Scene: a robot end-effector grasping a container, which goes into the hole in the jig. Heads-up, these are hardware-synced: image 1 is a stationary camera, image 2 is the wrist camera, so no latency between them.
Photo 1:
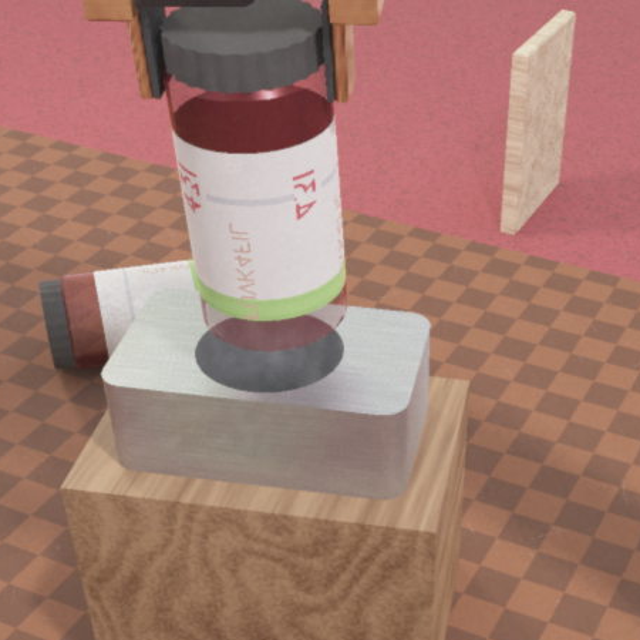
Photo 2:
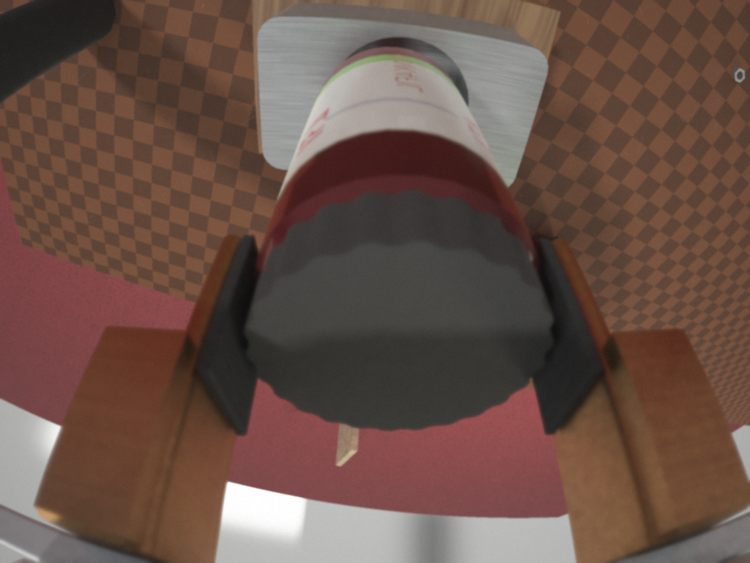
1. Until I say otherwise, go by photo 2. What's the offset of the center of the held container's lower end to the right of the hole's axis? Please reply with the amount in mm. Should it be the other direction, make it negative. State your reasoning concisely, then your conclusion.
Leading end at (389, 115), hole at (399, 103)
Gap along the axis ≈ 18.5 mm
Pushed straight in, it lands at (389, 98)
Its miss has a component of 9.3 px left
Scale that way ≈ 2.41 px/mm
Offset = 9.3 / 2.41 = 3.9 mm
=> -3.9

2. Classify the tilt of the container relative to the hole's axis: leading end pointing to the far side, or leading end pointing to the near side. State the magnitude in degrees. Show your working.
If it were straight, the container would be seen about 23° from end-on
It's seen about 21° from end-on
Its rear end leans 23 - 21 = 2° to the near side, so its leading end points to the far side
=> far side, 2°

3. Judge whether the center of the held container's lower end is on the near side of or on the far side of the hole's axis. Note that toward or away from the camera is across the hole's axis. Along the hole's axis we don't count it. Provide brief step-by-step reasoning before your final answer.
Photo 2: leading end at (389, 115), hole at (399, 103)
Photo 1: leading end at (276, 312), hole at (270, 349)
Let g be the gap along the axis, d the offset away from photo 2's camera, and s the offset to the right in photo 2
s ≈ -3.8 mm
In photo 2 it looks 4.6 mm out along the axis: 0.36 g + 0.93 d + 0.03 s = 4.6
In photo 1 it looks 13.9 mm out along the axis: 0.84 g + 0.54 d + 0.1 s = 13.9
Solving: g = 18.3 mm, d = -2.0 mm
=> near side

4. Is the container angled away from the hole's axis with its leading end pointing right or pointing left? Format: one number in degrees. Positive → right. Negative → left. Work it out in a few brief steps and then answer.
Leading end at (389, 115)
50 mm back along its center line: (392, 181)
If it were straight, that would be at (386, 186)
The difference has a component of 6.3 px right
At about 3.63 px/mm, that's 6.3 / 3.63 = 1.7 mm
Its rear end leans asin(1.7 / 50) = 2° that way, so its leading end points left
=> -2
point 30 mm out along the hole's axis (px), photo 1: (264, 282)
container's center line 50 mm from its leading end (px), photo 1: (262, 192)
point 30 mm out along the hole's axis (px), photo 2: (399, 133)
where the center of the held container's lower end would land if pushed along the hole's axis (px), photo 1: (278, 353)
